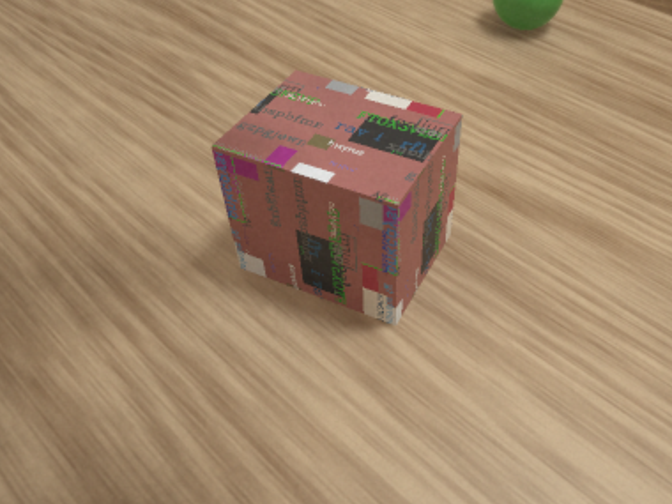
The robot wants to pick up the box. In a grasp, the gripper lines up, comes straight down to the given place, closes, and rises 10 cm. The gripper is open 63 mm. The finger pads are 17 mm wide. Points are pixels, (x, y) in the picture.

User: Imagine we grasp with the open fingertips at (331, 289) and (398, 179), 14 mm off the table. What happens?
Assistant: It's held firmly, and lifts cleanly.
